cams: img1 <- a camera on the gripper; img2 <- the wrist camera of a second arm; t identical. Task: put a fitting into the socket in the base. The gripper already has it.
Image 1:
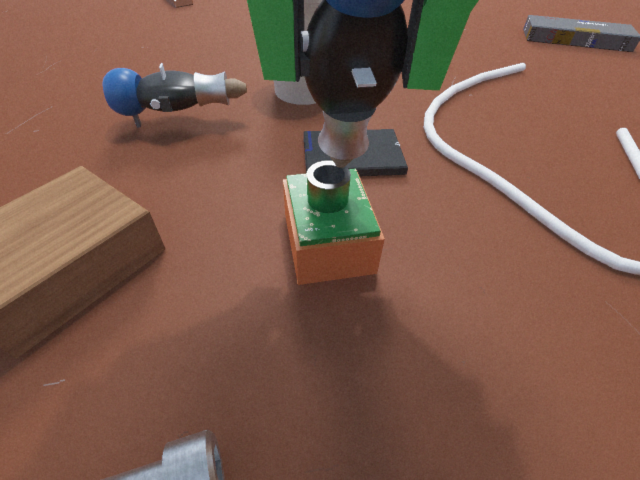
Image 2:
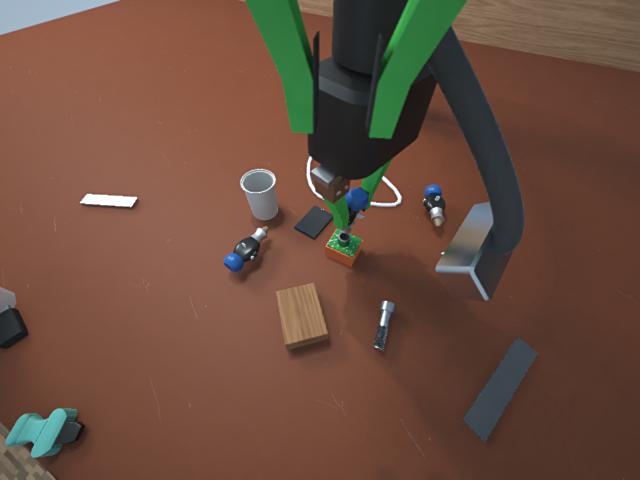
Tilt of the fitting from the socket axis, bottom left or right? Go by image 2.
left
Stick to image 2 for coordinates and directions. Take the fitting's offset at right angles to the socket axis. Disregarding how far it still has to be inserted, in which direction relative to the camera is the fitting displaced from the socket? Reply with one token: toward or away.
away
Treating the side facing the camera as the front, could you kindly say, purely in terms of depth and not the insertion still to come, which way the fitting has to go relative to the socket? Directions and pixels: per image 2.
Toward the front
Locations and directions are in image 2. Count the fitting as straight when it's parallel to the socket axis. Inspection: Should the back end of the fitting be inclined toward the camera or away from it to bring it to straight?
The back end should be inclined 3° away from the camera.
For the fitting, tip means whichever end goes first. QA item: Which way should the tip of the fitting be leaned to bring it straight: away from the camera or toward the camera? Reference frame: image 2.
The tip should be leaned 3° toward the camera.
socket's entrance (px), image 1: (328, 174)
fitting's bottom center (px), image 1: (340, 163)
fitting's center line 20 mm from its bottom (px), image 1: (347, 109)
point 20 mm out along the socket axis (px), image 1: (331, 113)
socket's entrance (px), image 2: (344, 236)
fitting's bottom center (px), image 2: (342, 231)
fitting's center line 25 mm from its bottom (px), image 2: (348, 218)
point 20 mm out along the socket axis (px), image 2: (346, 224)
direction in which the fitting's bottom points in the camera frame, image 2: [-0.15, 0.49, 0.86]
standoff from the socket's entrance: 0.9 mm
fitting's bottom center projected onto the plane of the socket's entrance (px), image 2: (342, 232)
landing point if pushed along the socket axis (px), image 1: (340, 165)
